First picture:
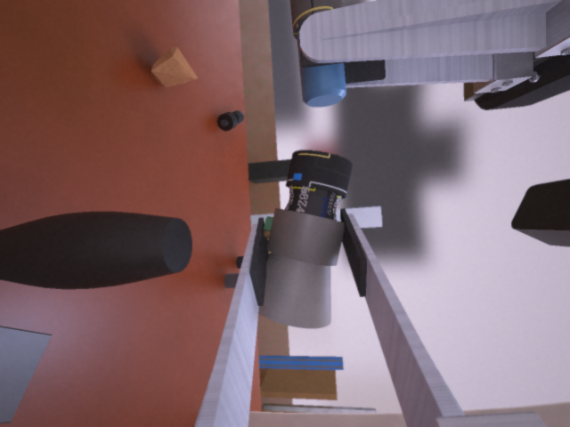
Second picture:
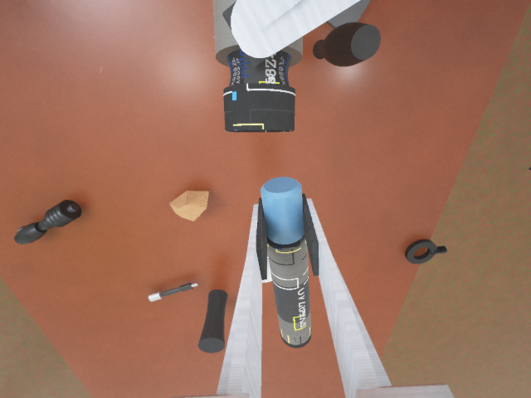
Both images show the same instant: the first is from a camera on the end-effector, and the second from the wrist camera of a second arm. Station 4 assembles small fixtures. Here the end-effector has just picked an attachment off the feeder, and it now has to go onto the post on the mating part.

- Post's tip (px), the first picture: x=324, y=101
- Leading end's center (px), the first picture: x=322, y=159
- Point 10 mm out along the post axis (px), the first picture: x=326, y=123
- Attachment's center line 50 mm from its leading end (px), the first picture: x=300, y=258
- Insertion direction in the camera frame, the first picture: [-0.10, -0.99, -0.07]
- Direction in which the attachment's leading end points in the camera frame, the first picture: [0.21, -0.98, 0.01]
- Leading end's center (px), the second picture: x=259, y=131
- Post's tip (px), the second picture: x=280, y=184
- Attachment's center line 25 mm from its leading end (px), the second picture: x=259, y=68
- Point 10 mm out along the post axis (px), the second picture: x=278, y=165
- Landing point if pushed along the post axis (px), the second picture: x=266, y=183
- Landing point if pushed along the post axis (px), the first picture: x=317, y=106
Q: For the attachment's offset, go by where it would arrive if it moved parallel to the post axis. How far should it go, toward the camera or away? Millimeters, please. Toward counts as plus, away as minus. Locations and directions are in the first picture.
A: +6.3 mm
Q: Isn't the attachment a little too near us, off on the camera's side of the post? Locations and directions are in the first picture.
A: No
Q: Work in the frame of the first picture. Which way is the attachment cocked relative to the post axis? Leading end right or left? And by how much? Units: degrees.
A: Right, 16.9 deg
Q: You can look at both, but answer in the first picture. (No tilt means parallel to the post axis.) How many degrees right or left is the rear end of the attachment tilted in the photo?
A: 16.9° left.
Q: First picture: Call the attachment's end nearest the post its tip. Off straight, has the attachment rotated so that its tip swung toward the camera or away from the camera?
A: Away from the camera
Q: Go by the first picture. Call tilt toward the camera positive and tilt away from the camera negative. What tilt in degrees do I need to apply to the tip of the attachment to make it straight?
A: +8.2°
